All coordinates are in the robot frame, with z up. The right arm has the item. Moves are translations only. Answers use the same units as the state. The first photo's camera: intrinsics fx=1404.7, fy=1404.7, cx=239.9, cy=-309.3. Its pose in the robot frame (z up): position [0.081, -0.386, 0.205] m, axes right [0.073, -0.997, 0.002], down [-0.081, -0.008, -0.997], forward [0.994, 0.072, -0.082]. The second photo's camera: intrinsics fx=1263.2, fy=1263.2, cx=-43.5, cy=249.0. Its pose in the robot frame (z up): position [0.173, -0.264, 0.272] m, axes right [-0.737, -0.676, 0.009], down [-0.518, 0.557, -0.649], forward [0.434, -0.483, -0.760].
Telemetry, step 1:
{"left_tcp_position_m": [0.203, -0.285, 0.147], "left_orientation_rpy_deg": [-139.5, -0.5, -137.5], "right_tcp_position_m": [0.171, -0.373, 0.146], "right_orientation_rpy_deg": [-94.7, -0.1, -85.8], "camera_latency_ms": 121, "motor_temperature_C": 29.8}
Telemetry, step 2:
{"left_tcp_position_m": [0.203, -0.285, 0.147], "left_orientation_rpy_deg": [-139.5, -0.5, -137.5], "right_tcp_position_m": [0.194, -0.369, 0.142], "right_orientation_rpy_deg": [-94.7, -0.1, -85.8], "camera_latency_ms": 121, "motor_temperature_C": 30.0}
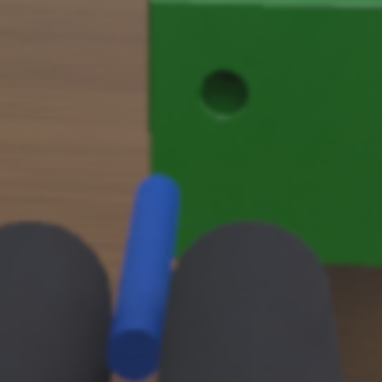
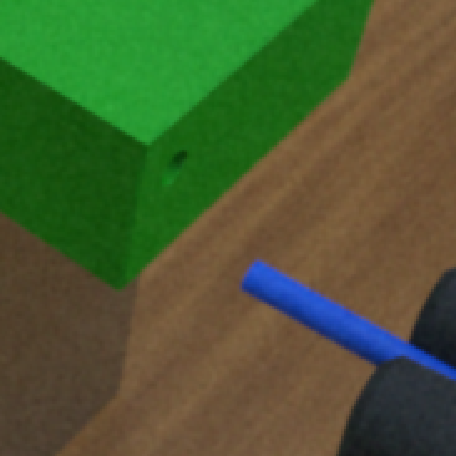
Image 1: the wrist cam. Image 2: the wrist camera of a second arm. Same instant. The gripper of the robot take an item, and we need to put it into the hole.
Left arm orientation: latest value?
[-139.5, -0.5, -137.5]
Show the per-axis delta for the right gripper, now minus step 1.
[0.023, 0.004, -0.004]
